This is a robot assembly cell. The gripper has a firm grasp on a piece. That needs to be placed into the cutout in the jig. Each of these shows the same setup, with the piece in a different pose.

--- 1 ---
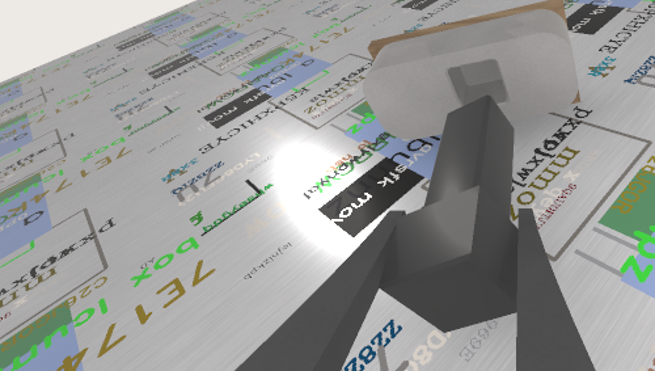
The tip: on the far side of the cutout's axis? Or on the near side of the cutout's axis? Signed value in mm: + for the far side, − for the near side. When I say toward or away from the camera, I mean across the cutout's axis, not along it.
5.6
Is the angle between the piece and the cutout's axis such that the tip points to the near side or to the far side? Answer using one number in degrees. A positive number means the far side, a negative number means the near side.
-1

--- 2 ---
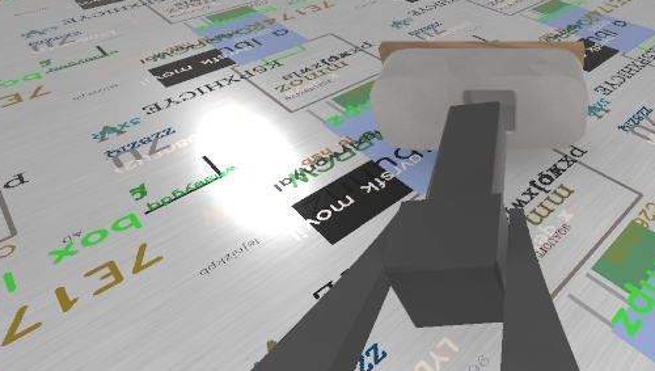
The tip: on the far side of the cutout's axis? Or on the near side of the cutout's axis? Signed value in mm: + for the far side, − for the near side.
-0.2
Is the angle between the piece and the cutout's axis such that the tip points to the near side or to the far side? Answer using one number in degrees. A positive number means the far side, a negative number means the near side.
0

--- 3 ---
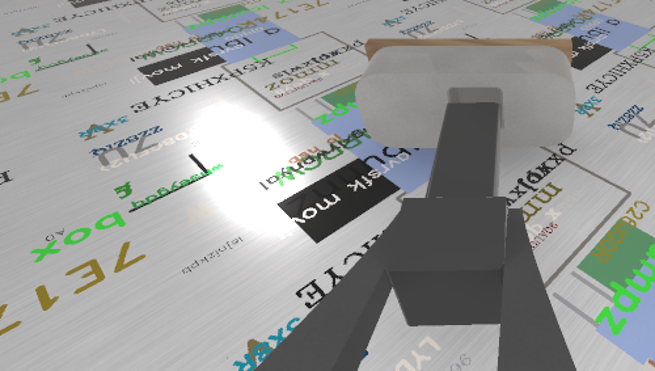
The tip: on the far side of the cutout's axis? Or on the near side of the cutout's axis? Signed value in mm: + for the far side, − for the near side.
0.0
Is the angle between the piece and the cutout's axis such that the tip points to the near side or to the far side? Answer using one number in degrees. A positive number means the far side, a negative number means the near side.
0

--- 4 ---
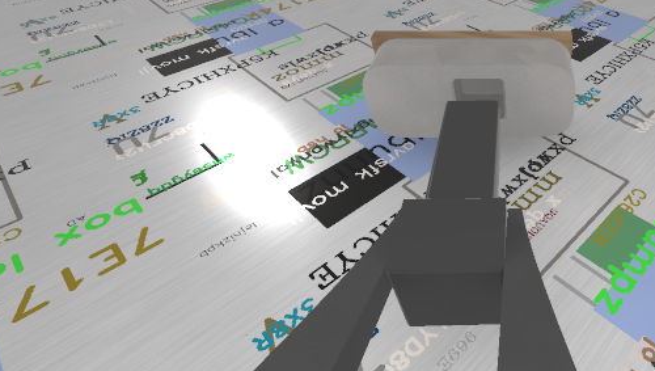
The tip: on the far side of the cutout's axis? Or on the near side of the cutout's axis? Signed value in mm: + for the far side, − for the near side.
-1.6
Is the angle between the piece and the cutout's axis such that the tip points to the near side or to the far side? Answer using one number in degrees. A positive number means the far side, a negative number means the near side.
0
